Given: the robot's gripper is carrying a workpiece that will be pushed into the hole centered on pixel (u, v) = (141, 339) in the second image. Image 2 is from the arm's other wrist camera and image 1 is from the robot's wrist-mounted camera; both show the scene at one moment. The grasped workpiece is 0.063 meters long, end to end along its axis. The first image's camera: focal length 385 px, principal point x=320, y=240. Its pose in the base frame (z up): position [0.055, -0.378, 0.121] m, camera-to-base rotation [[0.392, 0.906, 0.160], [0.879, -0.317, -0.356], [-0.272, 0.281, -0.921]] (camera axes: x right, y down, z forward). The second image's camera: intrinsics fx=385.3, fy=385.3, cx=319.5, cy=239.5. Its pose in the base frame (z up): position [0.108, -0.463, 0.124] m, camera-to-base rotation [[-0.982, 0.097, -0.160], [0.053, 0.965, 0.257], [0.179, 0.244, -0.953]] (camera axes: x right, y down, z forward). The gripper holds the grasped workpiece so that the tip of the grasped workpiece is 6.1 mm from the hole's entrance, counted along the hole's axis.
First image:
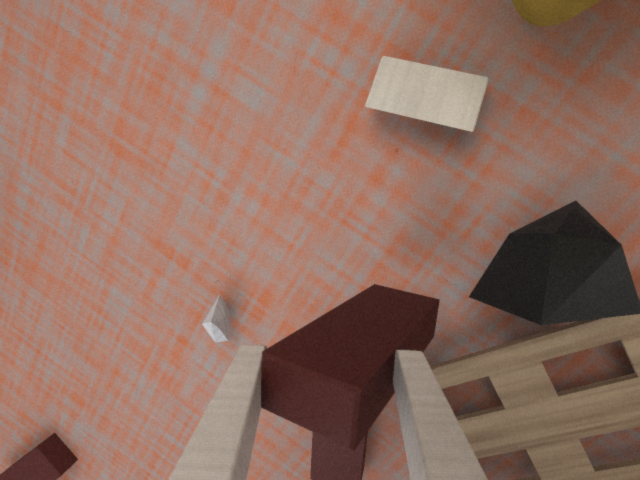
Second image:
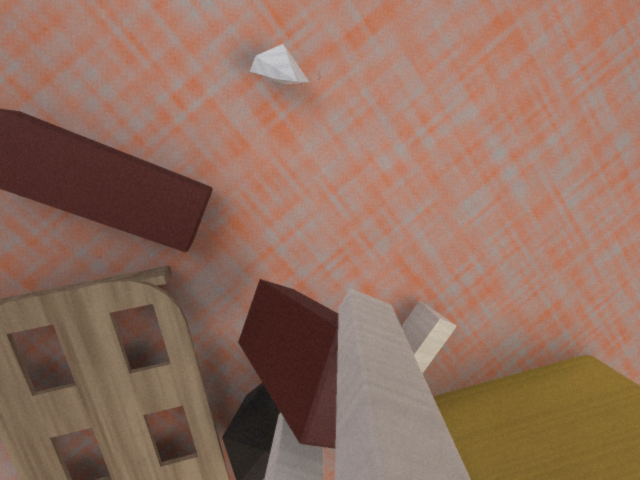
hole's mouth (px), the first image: x=464, y=401
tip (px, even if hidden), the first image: x=404, y=308
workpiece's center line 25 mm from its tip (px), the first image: x=376, y=333
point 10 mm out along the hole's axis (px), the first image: x=466, y=421
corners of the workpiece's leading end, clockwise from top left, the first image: x=376, y=286, x=437, y=300, x=432, y=333, x=373, y=316
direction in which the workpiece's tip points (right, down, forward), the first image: [0.49, -0.12, 0.86]
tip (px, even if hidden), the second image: x=265, y=314
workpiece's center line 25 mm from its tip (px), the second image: x=288, y=335
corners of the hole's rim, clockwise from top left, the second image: x=109, y=312, x=153, y=303, x=170, y=364, x=129, y=373
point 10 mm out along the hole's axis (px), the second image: x=132, y=354
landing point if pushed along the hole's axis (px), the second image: x=265, y=307
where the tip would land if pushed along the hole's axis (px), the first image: x=405, y=301
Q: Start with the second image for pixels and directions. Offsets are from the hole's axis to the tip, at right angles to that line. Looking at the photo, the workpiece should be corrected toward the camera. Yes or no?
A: No
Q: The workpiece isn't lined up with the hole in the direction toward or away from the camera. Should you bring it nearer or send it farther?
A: Farther
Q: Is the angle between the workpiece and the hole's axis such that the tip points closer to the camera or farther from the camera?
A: farther
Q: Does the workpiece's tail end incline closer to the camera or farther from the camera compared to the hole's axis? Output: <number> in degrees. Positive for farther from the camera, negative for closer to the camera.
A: -13.3
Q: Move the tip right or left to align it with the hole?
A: left
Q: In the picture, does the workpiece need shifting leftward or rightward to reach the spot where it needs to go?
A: It needs shifting leftward.
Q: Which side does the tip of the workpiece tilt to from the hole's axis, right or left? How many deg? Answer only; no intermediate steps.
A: 8.8 deg left
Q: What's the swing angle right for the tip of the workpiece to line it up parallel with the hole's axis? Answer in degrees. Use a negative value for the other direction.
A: +8.8
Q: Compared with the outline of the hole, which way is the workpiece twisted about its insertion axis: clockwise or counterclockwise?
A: It's twisted clockwise.
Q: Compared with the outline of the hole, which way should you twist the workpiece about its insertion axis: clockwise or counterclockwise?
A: Twist it counterclockwise.
